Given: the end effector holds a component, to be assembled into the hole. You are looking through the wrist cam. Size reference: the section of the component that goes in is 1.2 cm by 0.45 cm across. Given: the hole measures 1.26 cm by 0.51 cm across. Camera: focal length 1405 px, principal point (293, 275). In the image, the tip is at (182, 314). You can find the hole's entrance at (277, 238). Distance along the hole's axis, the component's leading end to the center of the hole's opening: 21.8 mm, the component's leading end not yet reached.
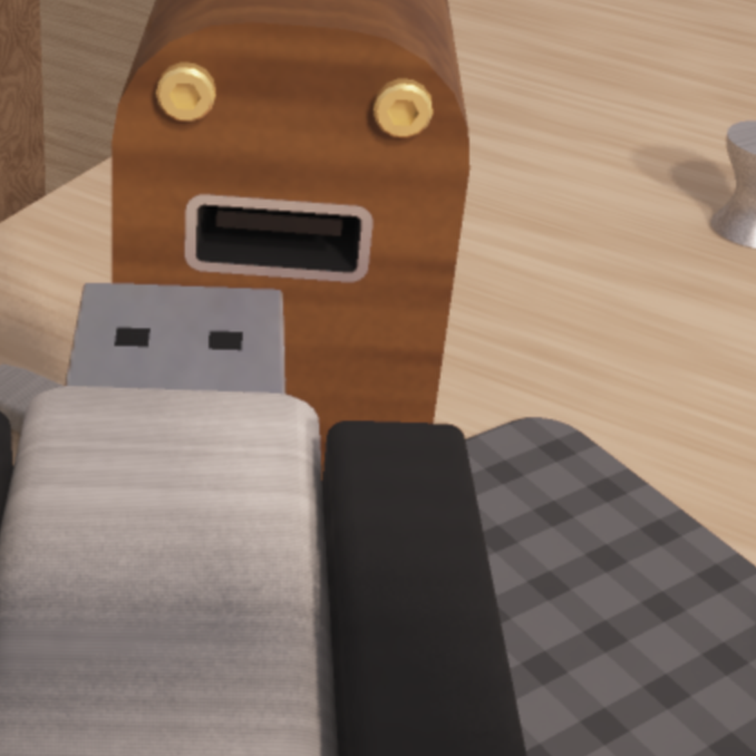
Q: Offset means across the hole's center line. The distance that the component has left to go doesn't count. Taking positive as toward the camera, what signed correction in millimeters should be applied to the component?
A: -6.1 mm

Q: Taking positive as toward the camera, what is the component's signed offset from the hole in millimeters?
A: +6.1 mm

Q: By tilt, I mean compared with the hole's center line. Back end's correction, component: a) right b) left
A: b

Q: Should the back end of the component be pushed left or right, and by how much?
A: Left, 4°

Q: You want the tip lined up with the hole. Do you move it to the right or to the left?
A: right

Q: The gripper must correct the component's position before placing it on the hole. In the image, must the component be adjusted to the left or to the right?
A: To the right

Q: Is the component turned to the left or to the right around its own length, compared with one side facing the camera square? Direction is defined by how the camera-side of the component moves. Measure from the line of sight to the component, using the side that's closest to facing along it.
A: left

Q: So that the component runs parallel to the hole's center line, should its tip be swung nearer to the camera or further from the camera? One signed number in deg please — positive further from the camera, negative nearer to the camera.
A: 2

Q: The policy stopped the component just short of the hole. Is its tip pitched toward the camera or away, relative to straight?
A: Its tip is pitched toward the camera.

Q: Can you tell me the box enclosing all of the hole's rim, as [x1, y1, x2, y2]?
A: [195, 203, 362, 273]

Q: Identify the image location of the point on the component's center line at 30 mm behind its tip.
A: (152, 708)

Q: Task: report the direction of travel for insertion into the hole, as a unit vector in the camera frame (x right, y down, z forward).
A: [0.04, -0.51, 0.86]

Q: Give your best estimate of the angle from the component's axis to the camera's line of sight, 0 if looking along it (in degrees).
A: 35°

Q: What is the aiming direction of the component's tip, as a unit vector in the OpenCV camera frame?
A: [-0.02, -0.54, 0.84]

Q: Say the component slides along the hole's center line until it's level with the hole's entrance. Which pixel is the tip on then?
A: (213, 157)

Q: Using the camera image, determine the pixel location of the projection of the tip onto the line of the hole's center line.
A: (261, 407)
